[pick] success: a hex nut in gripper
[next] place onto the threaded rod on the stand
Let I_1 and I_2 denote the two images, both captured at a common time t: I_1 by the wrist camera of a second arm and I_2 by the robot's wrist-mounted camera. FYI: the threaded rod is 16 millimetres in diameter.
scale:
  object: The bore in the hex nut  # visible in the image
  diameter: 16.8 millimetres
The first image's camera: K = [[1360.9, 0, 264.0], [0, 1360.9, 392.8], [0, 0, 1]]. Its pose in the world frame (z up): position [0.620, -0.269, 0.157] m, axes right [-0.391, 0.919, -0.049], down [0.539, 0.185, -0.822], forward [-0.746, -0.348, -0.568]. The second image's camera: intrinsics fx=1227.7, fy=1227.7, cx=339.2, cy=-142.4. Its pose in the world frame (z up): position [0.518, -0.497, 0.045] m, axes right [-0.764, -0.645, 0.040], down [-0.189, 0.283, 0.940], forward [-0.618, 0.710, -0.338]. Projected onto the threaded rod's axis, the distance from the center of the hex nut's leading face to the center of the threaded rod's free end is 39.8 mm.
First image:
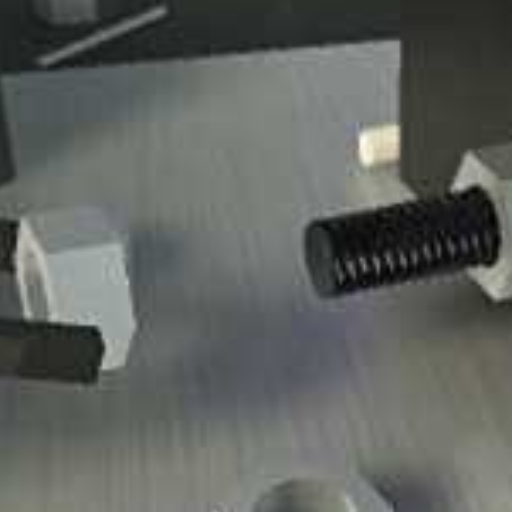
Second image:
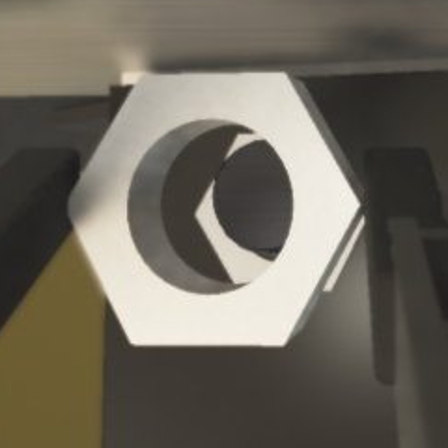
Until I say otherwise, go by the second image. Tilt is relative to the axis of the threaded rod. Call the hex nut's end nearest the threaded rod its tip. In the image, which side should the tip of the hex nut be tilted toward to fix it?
Left

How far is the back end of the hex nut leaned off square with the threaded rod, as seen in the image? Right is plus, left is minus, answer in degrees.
-4°

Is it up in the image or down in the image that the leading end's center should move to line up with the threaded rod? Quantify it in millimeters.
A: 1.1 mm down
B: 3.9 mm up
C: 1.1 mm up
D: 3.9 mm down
B

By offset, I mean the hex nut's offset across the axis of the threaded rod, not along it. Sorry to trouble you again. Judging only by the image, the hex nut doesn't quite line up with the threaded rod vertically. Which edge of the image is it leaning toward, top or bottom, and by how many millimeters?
Bottom, 3.9 mm

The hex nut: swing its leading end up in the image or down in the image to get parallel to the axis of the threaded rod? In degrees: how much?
Down, 5 deg
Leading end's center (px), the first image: (110, 285)
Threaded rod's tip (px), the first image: (316, 261)
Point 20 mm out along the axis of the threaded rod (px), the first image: (215, 282)
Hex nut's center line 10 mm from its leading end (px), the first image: (56, 295)
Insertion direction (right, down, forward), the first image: [0.95, -0.22, 0.24]
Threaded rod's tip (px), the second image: (266, 194)
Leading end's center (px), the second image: (235, 202)
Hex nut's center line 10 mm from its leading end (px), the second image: (217, 204)
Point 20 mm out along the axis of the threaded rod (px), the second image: (252, 181)
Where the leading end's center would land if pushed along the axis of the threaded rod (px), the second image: (266, 223)
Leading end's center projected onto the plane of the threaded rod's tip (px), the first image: (316, 242)

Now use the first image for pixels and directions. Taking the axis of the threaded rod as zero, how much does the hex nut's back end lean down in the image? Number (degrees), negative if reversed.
-2
